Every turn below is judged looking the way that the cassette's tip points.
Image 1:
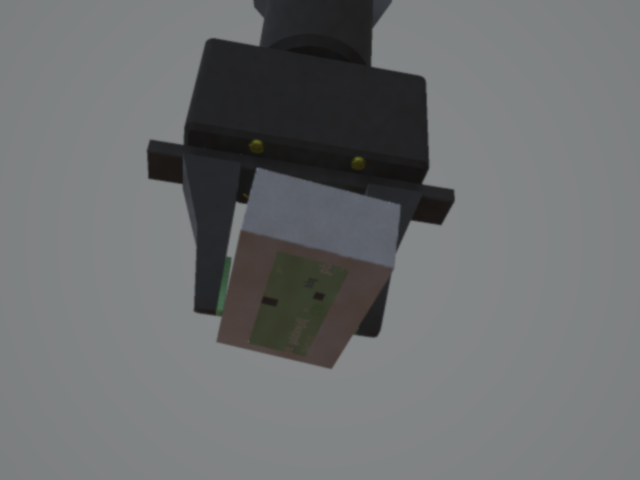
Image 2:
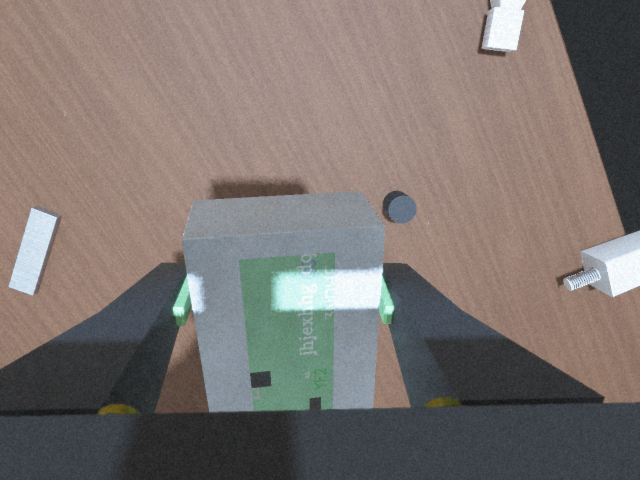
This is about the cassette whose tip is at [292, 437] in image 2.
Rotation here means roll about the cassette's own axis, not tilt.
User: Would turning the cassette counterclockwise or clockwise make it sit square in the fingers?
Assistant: Clockwise

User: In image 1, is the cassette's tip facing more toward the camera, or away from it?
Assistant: Toward

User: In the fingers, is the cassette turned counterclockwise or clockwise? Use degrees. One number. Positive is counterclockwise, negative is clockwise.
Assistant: +5
